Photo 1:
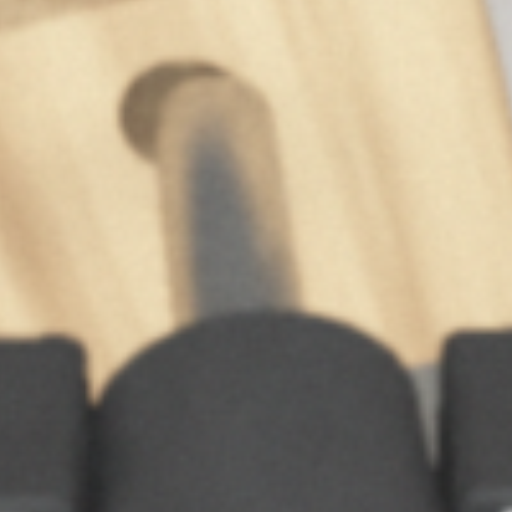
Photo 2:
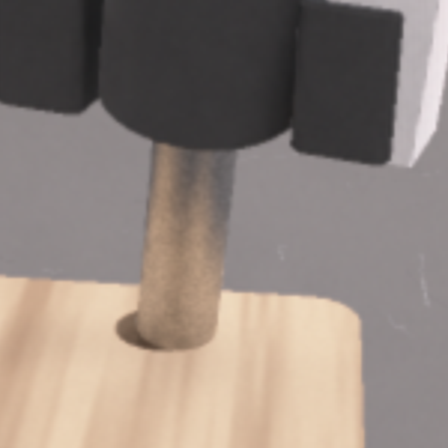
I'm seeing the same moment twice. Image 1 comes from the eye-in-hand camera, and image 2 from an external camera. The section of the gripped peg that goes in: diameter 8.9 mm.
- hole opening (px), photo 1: (186, 117)
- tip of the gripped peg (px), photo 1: (212, 123)
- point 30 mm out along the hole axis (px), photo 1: (176, 386)
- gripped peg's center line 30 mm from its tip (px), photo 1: (255, 438)
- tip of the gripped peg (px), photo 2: (176, 325)
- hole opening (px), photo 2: (160, 329)
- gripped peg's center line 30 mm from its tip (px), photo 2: (200, 87)
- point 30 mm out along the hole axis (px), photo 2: (169, 73)
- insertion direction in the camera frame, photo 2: [-0.04, 0.92, 0.40]
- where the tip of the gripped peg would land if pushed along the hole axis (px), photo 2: (176, 332)
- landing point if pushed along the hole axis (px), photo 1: (212, 117)
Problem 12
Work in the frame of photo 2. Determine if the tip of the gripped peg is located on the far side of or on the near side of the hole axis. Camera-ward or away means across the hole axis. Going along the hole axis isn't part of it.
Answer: near side
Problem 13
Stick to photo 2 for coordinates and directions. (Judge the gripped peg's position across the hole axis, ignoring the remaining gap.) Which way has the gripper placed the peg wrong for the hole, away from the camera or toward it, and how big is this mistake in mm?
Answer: Toward the camera, 0.7 mm.
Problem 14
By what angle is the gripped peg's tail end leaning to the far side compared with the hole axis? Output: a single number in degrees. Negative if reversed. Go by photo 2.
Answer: -9
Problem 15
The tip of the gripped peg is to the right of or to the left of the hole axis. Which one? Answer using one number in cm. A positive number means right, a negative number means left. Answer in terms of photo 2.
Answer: +0.18
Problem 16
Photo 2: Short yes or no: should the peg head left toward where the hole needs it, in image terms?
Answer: Yes
